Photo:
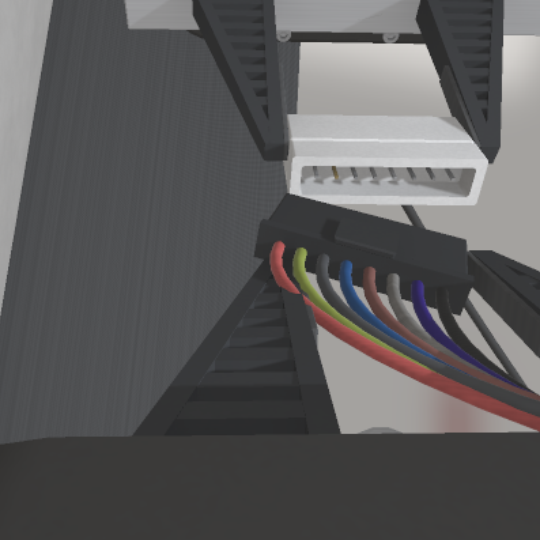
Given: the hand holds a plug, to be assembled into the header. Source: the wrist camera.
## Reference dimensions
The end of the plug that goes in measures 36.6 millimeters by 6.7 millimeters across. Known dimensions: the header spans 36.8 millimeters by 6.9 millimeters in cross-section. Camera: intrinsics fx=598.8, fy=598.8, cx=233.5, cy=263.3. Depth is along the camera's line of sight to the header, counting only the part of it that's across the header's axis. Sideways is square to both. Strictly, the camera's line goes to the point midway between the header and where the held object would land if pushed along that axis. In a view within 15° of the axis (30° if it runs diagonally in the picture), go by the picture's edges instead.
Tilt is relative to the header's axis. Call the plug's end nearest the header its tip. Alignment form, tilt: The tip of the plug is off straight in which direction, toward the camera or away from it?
The tip is off straight by 15° away from the camera.
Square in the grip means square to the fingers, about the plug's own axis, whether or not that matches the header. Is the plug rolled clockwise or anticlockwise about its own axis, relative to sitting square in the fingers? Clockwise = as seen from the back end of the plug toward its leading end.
Clockwise
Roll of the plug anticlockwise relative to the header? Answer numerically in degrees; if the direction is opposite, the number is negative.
-6
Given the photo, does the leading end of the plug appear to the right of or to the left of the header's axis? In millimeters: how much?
Left, 6.6 mm
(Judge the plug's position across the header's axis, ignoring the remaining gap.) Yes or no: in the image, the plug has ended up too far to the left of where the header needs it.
Yes
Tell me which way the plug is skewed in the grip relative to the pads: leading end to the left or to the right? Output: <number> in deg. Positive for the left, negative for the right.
-18
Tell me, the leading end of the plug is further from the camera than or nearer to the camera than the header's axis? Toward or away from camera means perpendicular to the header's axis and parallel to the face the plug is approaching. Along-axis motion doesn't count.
Further
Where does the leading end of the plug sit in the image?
[369, 229]
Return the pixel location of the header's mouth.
[386, 181]
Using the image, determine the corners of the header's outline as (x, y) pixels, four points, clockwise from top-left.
[301, 165], [476, 168], [468, 197], [299, 194]
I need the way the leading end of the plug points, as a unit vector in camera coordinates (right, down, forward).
[0.31, -0.45, 0.84]
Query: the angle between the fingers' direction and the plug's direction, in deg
19 degrees
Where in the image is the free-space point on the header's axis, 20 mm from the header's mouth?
[409, 232]
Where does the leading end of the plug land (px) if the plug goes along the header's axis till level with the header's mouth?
[359, 200]
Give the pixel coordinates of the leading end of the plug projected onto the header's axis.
[399, 210]
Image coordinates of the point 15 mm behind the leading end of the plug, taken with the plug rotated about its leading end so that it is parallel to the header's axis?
[385, 274]
